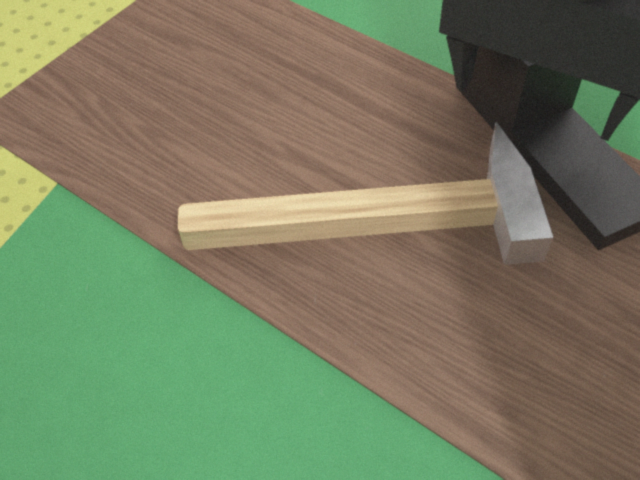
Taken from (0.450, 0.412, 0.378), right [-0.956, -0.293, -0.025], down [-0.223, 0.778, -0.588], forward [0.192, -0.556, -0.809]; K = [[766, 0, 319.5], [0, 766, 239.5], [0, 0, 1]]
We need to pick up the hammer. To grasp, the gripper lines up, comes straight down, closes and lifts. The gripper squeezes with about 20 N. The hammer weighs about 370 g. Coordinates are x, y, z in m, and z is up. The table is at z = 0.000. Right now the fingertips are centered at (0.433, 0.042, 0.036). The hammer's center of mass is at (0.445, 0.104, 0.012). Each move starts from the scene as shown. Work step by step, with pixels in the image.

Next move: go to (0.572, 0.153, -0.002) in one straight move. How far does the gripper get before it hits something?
Path of the gripper's tip: (533, 107) to (270, 232)
Height above the table: 0.036 m to -0.002 m
After 0.058 m, a finger hits the hammer at (515, 180).
Answer: About 0.058 m

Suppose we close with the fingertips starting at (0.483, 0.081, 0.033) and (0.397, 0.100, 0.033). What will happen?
Open fingertips: (441, 139) and (581, 191)
Their height above the table: 0.033 m
Way in: clear.
Between the pads: nothing. They close 0.009 m short of it.
Answer: The fingers miss it, and close on air.
